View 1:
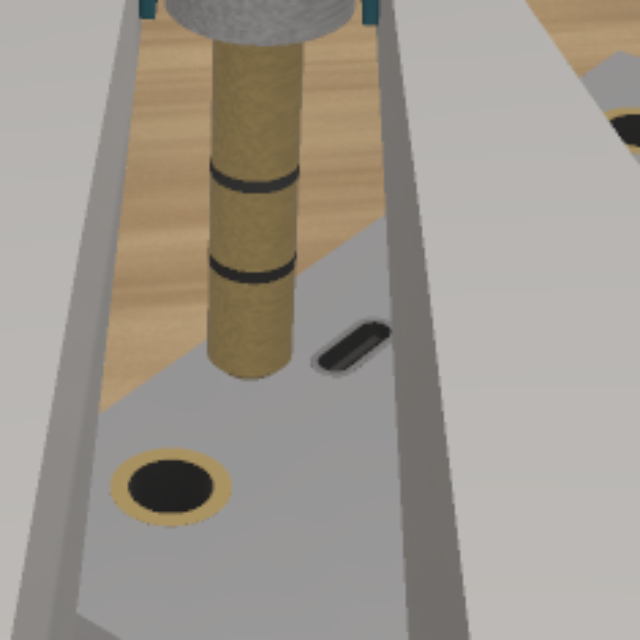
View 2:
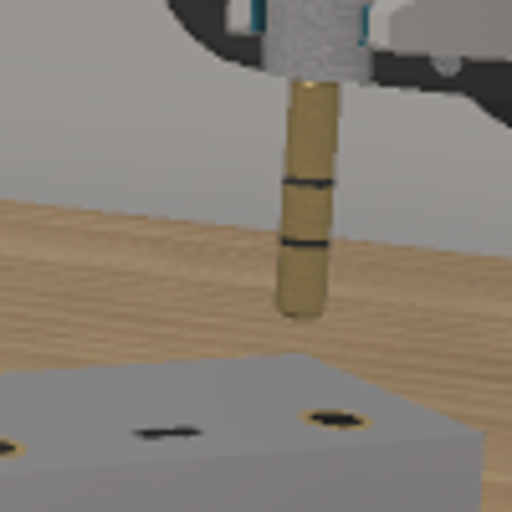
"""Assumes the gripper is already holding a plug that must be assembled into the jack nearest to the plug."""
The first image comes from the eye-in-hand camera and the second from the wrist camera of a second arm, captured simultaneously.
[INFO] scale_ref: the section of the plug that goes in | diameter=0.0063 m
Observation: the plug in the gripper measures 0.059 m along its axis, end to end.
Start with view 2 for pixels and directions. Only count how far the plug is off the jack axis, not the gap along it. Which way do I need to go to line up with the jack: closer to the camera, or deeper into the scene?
Closer to the camera.
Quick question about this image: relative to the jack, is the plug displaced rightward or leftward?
It's displaced leftward.
